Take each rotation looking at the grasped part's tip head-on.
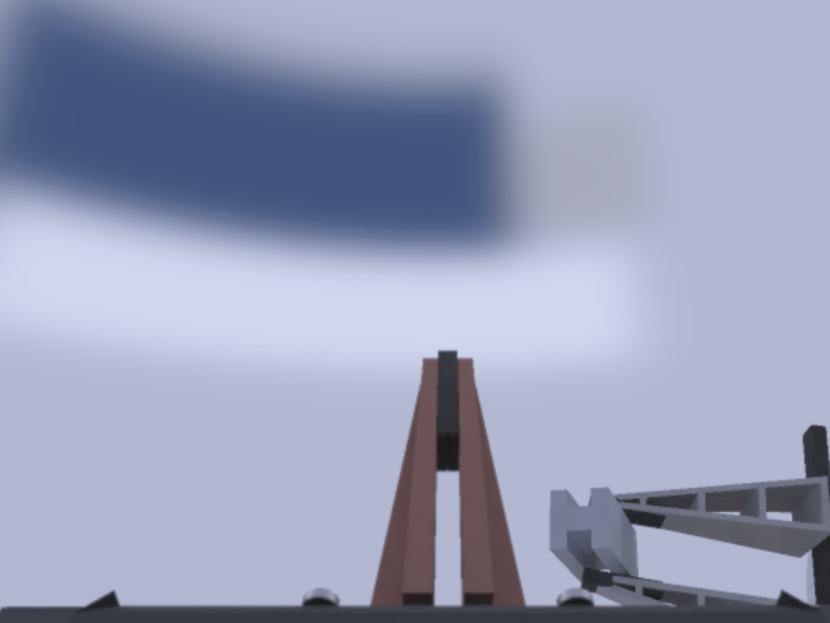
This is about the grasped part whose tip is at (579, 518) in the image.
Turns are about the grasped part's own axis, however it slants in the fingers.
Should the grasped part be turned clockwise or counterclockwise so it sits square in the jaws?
Clockwise
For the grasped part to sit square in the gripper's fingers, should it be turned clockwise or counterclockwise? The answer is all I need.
Clockwise
